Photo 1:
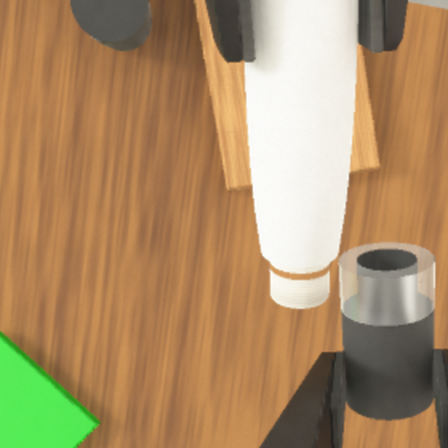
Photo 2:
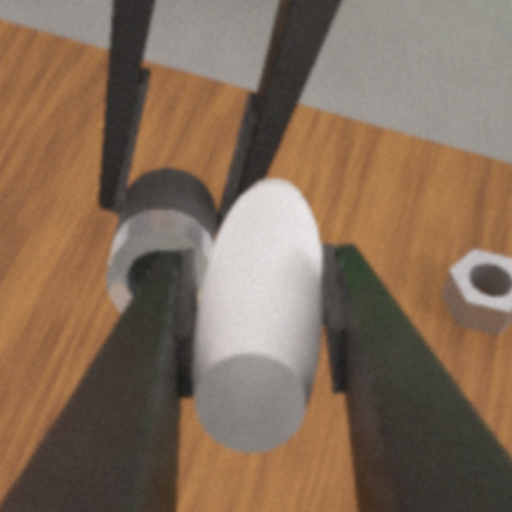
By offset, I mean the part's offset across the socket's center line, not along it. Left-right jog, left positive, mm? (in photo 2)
14 mm

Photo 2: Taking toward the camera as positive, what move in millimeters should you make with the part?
-11 mm

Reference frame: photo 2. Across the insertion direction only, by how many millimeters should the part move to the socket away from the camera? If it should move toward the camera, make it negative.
+11 mm

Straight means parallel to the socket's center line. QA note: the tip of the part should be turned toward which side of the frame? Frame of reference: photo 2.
Left

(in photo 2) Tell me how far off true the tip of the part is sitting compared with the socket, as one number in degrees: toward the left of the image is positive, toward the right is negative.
-3.6°

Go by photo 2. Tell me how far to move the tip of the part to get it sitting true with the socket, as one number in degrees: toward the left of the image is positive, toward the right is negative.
3.6°

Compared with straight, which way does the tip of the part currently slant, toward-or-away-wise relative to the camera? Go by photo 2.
Away from the camera

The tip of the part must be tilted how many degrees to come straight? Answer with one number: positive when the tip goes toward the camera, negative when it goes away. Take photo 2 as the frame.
+4.3°
